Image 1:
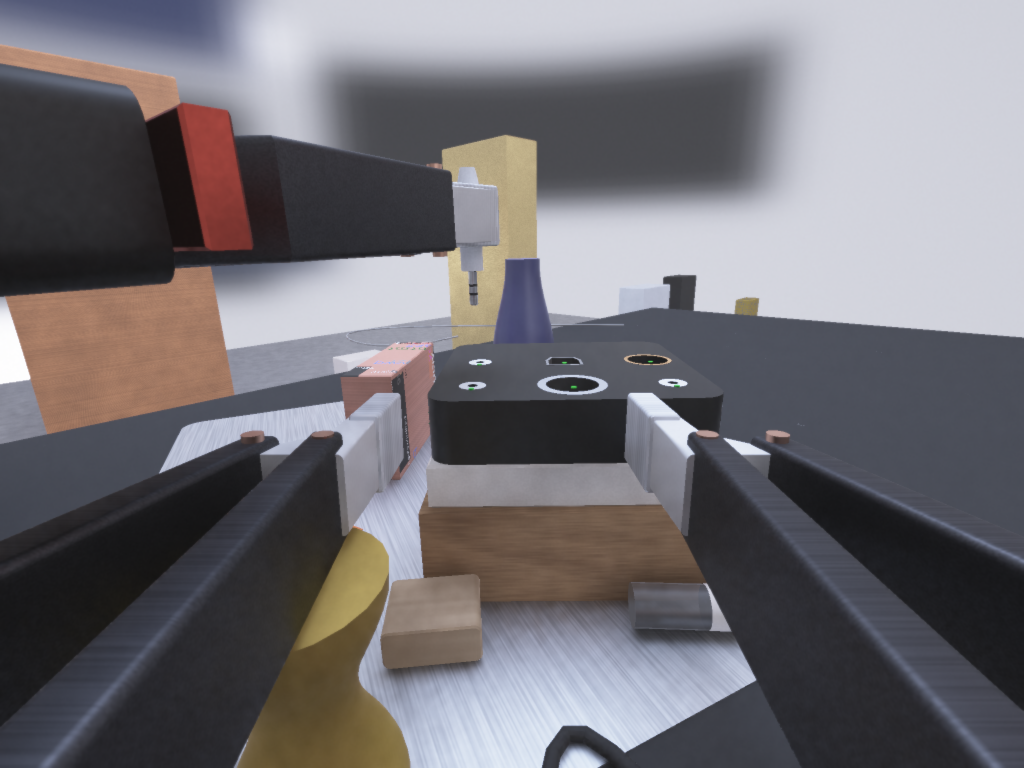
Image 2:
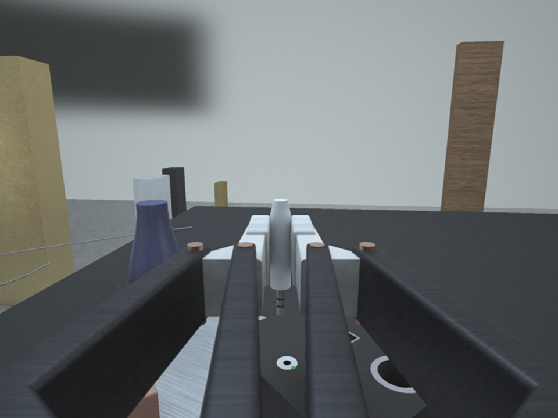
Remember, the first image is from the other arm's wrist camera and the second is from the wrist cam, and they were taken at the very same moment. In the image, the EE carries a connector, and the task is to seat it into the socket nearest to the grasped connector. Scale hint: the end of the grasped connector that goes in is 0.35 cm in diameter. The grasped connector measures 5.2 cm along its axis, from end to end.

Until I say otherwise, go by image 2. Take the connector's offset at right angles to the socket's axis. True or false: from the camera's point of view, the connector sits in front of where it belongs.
False

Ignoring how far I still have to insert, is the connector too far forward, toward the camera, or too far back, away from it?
It's too far back.

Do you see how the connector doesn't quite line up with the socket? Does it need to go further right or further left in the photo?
It needs to go further right.
